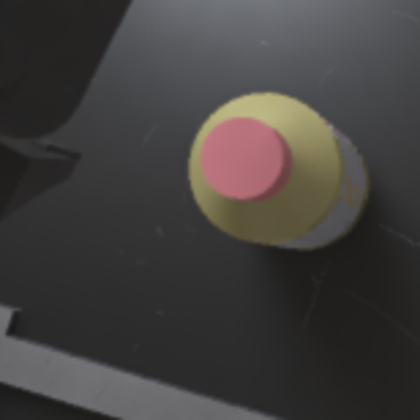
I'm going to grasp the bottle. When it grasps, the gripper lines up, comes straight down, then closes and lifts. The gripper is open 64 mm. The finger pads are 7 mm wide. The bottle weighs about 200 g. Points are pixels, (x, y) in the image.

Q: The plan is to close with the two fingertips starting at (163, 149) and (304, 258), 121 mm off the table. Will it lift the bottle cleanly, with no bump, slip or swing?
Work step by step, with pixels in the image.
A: Way in: clear.
The fingers overlap it by 26 mm from their tips.
They meet a corner or a slope.
That's too steep for friction to hold.
Answer: No
